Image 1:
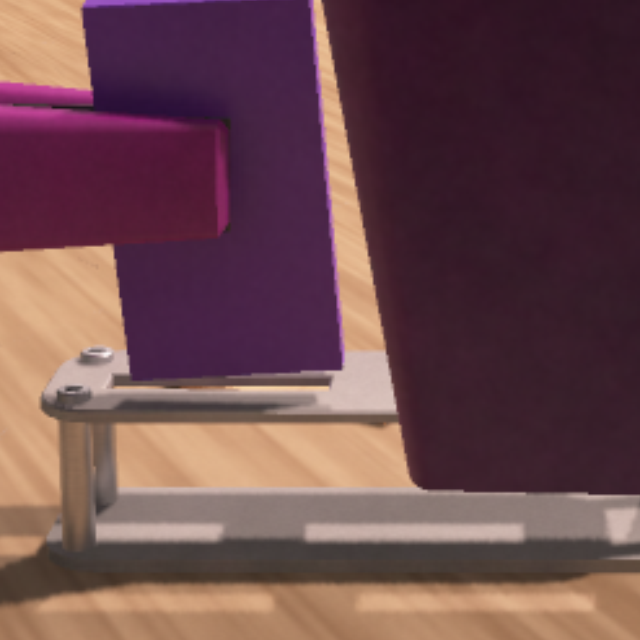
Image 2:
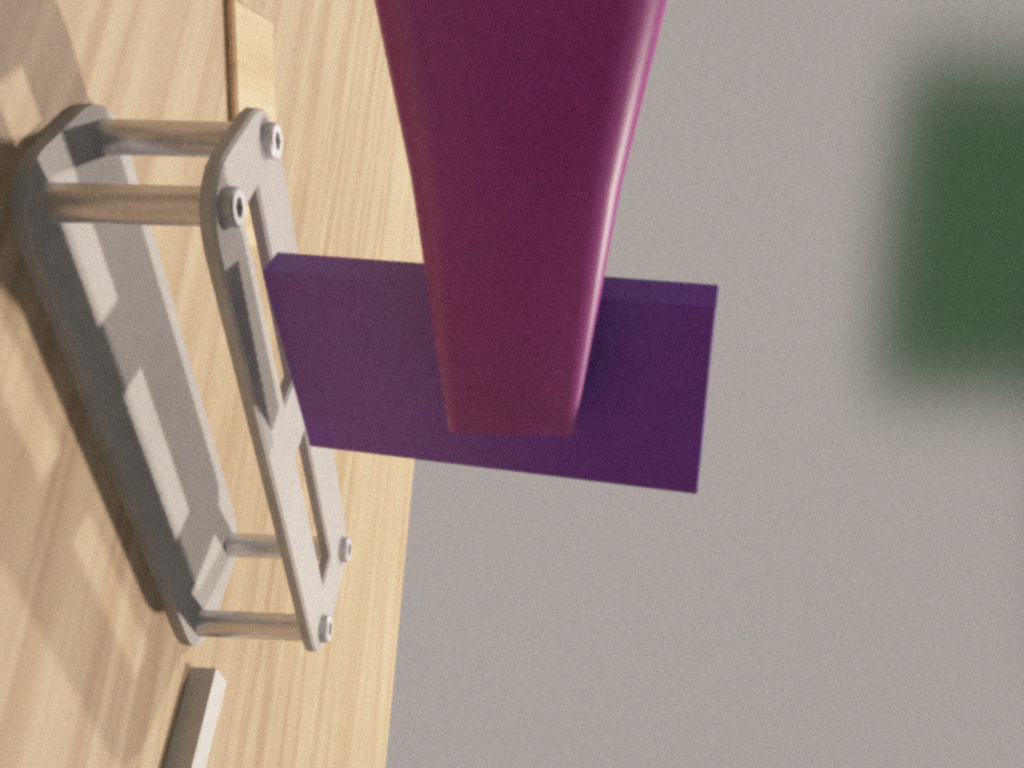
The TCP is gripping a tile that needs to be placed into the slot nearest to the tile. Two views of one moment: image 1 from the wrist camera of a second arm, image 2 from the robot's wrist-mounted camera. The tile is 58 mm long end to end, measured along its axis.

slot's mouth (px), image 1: (219, 381)
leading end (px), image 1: (239, 368)
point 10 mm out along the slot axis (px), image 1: (218, 317)
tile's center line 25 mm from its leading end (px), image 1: (221, 214)
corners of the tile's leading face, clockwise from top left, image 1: (136, 366), (345, 355), (343, 370), (131, 382)
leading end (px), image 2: (293, 355)
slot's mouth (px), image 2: (272, 302)
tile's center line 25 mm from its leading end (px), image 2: (462, 372)
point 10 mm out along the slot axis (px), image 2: (340, 305)
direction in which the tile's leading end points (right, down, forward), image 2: [-0.97, -0.10, 0.21]
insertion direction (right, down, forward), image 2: [-1.00, -0.03, 0.04]
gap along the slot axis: 0.0043 m
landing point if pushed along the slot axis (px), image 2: (264, 354)
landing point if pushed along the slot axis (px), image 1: (239, 396)
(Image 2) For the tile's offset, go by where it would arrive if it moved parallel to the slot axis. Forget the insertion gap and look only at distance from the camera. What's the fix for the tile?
Move it away from the camera.
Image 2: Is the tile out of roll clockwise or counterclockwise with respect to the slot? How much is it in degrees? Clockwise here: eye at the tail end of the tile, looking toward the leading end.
0 deg
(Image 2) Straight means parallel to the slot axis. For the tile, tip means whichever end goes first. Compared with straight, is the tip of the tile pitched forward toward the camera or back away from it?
The tip is pitched back away from the camera.
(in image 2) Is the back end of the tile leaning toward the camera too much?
Yes
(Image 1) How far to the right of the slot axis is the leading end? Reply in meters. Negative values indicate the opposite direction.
0.0029
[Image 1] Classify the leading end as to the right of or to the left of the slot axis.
right
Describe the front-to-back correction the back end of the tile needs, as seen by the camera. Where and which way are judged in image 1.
Leaning away from the camera
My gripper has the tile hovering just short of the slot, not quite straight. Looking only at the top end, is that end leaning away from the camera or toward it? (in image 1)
Toward the camera.
